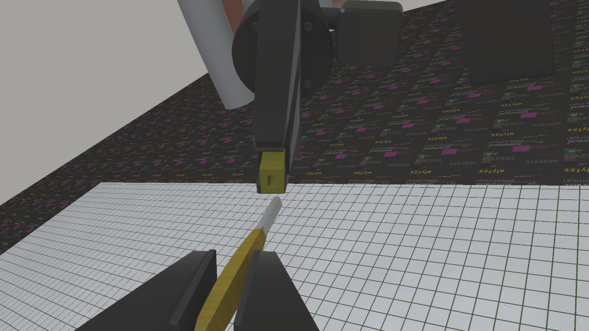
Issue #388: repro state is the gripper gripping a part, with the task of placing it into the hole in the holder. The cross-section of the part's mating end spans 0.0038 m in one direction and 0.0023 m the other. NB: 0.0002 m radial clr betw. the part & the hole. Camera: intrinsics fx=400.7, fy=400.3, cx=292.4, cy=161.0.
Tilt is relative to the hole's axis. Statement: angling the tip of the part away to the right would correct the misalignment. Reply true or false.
false

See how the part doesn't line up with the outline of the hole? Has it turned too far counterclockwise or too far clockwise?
counterclockwise

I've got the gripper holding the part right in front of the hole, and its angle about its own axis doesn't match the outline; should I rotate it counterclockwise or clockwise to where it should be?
Rotate it 17.4° clockwise.

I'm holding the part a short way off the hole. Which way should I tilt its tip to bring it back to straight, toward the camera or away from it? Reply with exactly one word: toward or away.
away

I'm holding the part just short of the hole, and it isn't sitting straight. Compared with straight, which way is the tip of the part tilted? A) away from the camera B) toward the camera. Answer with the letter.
B

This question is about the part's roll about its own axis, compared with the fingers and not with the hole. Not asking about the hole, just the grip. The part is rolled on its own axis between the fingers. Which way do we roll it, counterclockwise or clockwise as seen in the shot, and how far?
Clockwise, 17.4°

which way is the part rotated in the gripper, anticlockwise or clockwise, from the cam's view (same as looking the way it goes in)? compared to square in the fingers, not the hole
anticlockwise

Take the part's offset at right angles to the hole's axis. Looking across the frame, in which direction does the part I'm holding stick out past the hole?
To the right.

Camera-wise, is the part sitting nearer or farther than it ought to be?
farther

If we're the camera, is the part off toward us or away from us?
away from us
